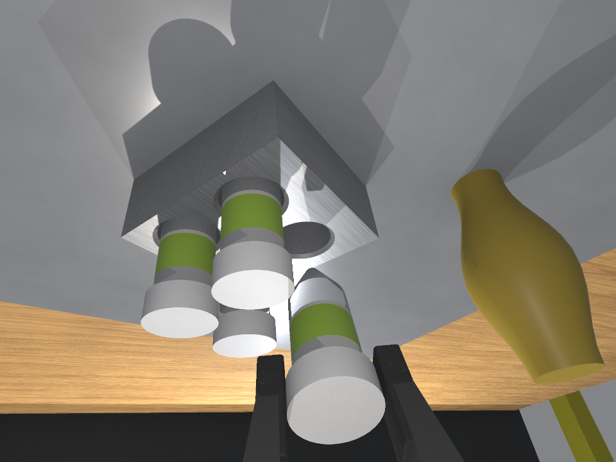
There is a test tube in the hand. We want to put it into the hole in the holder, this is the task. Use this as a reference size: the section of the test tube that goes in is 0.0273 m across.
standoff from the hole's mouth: 19.1 mm
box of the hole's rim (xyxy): [274, 224, 331, 257]
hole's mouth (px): [303, 241]
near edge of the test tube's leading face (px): [311, 267]
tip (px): [312, 273]
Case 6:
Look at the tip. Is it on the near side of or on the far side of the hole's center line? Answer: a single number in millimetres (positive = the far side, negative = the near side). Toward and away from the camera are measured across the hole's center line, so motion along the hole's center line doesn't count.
2.3
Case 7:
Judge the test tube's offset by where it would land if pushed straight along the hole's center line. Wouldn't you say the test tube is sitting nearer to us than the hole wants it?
No
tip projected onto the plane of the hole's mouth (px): [308, 243]
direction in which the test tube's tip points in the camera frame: [-0.09, -0.45, 0.89]
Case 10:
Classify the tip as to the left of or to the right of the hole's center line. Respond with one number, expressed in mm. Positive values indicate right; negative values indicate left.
2.7
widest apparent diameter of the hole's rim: 57 px
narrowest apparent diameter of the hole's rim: 32 px
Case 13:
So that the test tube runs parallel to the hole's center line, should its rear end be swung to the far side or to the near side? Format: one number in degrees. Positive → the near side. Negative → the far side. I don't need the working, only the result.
-26.4
